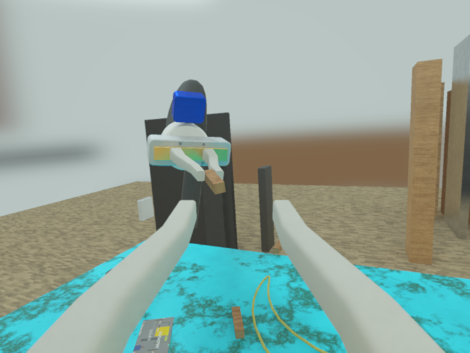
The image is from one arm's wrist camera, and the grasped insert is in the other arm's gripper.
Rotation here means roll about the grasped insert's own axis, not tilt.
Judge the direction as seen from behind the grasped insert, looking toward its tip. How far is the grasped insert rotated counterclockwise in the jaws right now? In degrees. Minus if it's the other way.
-13

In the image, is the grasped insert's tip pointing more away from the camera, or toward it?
Toward

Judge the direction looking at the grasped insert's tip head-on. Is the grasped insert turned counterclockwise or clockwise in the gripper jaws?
Counterclockwise
